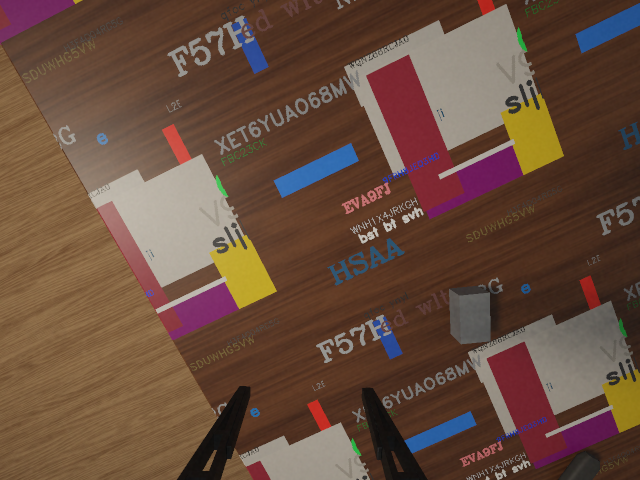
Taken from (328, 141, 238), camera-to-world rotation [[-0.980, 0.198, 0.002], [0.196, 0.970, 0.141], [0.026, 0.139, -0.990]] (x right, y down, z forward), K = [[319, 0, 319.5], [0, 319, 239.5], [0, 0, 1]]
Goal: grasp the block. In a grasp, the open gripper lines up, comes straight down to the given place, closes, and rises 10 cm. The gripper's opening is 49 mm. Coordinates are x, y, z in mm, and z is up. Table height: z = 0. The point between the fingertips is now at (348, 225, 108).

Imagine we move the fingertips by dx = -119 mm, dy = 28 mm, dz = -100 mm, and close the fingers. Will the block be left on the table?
No

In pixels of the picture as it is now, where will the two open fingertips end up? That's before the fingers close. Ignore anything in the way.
(436, 313) and (500, 314)

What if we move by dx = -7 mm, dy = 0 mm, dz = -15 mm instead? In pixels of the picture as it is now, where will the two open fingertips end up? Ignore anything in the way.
(270, 370) and (371, 371)

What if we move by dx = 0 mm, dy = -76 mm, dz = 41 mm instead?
(160, 235) and (336, 240)

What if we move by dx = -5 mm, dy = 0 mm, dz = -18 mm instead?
(267, 367) and (365, 368)

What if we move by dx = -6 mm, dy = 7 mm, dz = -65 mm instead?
(281, 337) and (357, 339)

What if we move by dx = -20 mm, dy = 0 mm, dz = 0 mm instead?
(296, 382) and (406, 383)

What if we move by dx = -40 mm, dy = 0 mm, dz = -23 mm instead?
(336, 347) and (430, 349)

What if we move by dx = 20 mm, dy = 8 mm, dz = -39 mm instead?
(232, 369) and (319, 370)

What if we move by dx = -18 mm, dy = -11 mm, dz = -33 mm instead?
(289, 328) and (380, 329)
